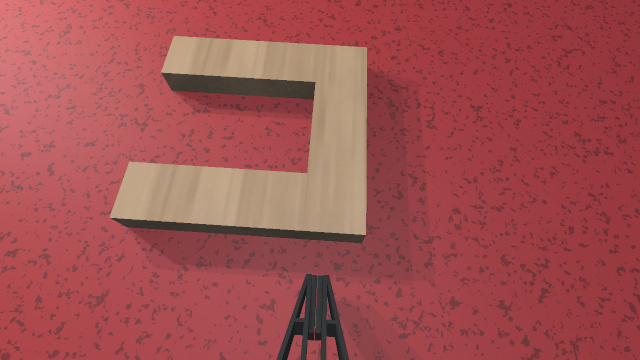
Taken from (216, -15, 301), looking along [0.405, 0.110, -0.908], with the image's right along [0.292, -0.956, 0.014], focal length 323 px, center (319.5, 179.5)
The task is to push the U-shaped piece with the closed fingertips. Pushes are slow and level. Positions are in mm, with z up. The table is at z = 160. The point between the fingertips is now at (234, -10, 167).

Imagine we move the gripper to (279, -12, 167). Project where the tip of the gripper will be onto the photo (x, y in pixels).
(351, 183)

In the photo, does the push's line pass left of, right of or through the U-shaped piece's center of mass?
Right of it

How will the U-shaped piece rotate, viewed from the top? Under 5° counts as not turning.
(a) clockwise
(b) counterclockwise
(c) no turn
b

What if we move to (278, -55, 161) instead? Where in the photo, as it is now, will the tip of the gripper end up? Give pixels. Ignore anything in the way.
(438, 214)

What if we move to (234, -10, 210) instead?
(318, 257)

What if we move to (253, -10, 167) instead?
(330, 234)
